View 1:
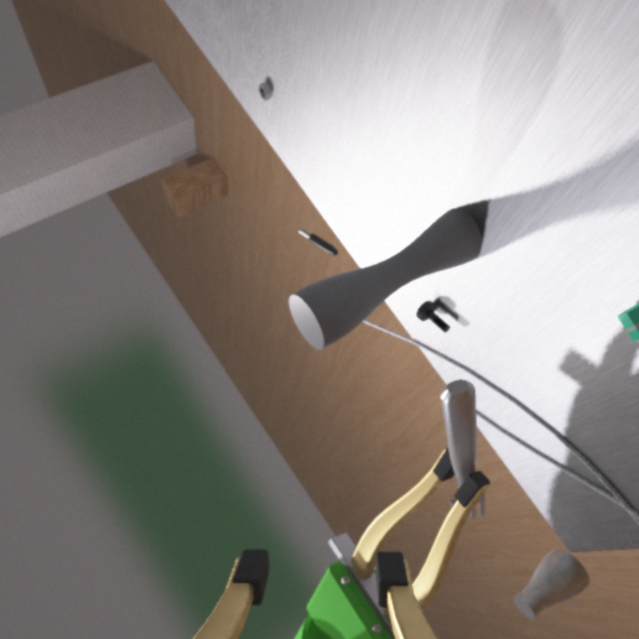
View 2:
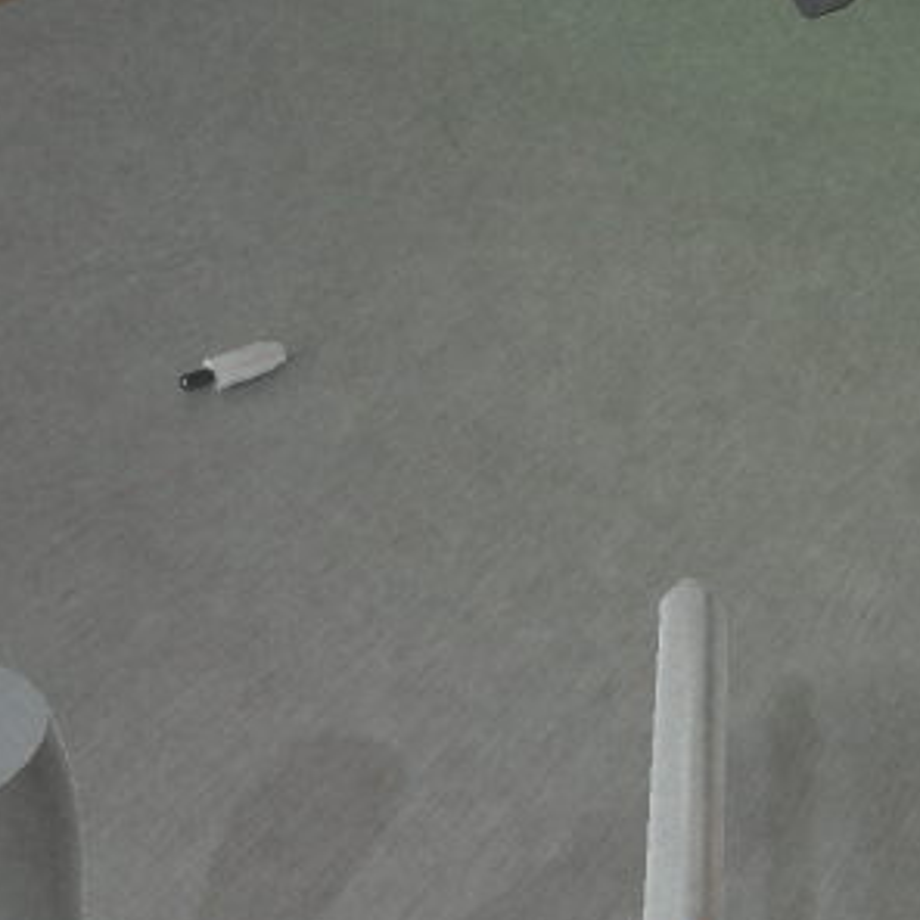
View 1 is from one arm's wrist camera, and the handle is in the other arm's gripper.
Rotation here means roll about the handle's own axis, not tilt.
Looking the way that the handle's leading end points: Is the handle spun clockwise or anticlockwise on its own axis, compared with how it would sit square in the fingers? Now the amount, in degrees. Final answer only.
Anticlockwise, 22°
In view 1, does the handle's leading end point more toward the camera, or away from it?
Toward
